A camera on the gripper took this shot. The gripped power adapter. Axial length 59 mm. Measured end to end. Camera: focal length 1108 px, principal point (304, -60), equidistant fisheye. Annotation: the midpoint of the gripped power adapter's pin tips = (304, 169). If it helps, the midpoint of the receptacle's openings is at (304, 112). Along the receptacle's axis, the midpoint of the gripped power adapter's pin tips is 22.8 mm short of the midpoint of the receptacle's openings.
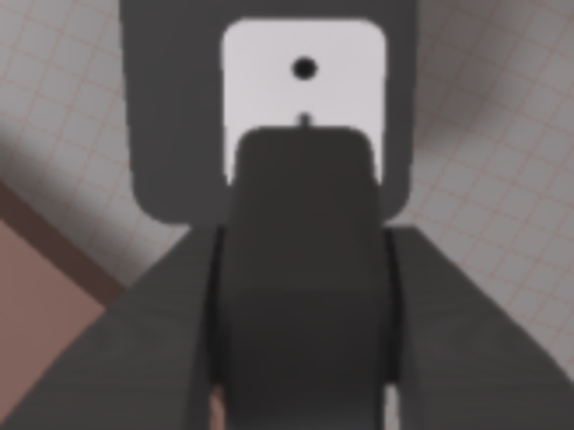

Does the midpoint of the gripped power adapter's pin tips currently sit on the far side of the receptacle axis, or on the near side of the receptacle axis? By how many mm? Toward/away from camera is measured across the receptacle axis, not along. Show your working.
Tip at (304, 169), receptacle at (304, 112)
Gap along the axis ≈ 22.8 mm
Pushed straight in, it lands at (304, 112)
Its miss has a component of 0.1 px to the far side
Scale that way ≈ 4.55 px/mm
Offset = 0.1 / 4.55 = 0.0 mm
=> 0.0 mm
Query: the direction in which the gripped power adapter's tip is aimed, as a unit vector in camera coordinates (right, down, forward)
[0.00, -0.30, 0.95]
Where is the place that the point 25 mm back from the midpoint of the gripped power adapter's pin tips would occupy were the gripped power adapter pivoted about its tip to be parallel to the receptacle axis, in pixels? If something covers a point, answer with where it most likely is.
(304, 247)
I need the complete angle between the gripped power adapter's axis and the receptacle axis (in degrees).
0
